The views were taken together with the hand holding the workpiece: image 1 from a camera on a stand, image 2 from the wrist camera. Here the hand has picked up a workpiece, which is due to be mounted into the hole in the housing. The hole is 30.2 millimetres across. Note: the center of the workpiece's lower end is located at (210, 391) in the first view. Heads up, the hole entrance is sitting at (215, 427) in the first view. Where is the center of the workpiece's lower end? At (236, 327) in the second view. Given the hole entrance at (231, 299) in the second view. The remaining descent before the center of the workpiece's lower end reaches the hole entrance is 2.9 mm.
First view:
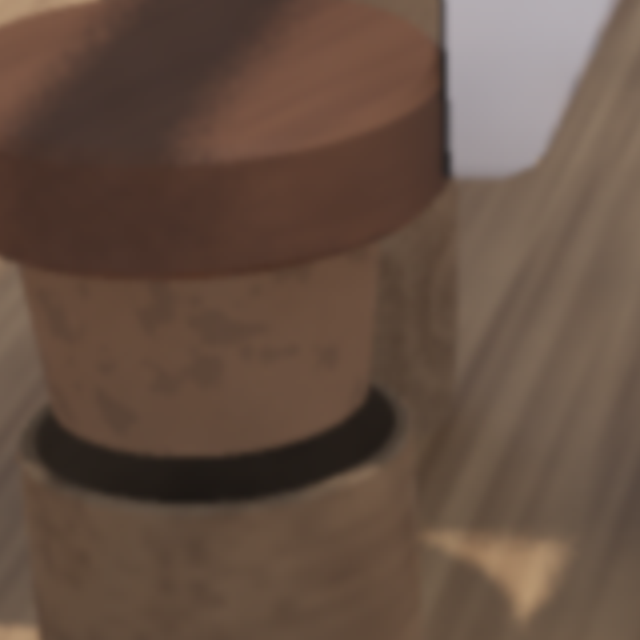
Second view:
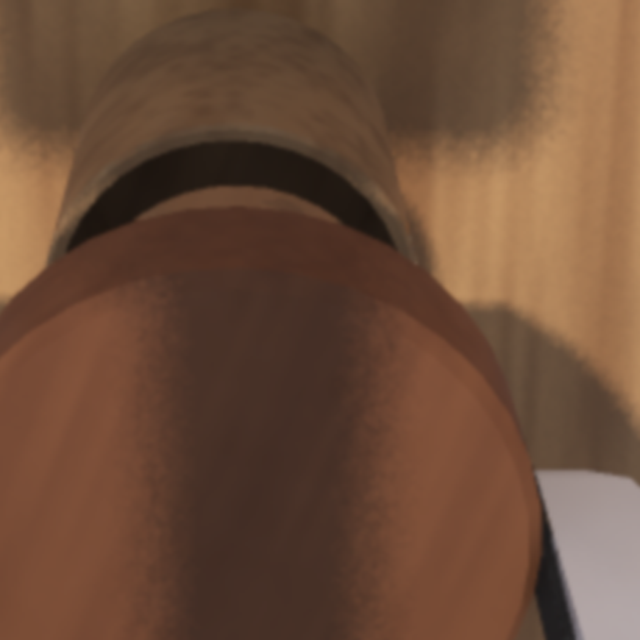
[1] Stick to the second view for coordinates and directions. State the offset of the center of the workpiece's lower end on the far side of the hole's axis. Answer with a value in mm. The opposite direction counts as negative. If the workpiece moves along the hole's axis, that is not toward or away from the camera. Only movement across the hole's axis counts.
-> 0.9
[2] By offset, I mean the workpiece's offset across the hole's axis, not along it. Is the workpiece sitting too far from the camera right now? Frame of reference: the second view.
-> Yes
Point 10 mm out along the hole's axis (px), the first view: (206, 315)
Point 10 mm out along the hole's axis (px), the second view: (230, 365)
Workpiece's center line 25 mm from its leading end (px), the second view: (233, 525)
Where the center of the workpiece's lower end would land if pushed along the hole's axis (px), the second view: (236, 309)
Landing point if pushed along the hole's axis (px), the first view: (212, 423)
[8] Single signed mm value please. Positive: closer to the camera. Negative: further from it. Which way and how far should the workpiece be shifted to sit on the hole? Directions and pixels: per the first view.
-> 1.0
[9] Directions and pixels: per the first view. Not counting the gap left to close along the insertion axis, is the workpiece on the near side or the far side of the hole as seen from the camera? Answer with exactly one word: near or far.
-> far
